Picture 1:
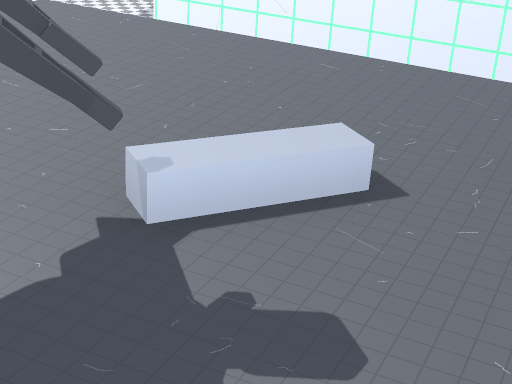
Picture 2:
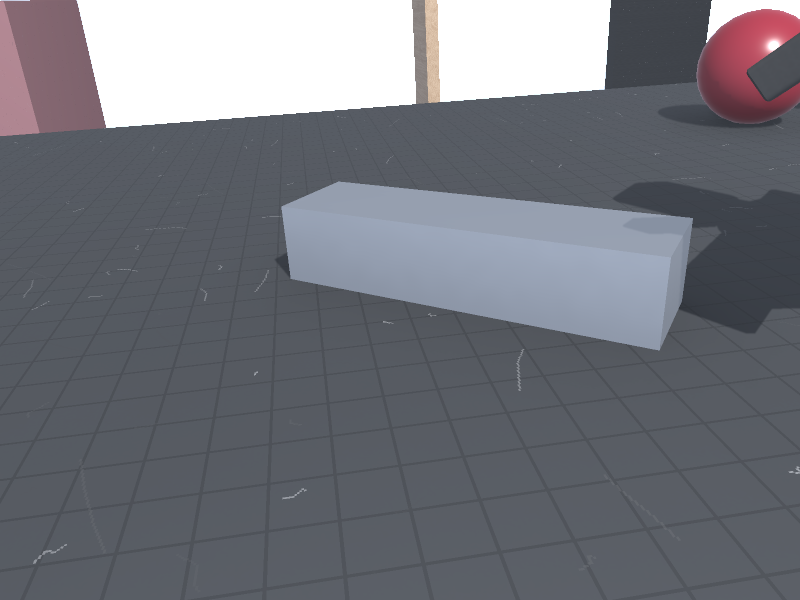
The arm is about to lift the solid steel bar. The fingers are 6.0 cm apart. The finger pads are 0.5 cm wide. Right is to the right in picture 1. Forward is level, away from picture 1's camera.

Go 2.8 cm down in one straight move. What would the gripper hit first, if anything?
Nothing
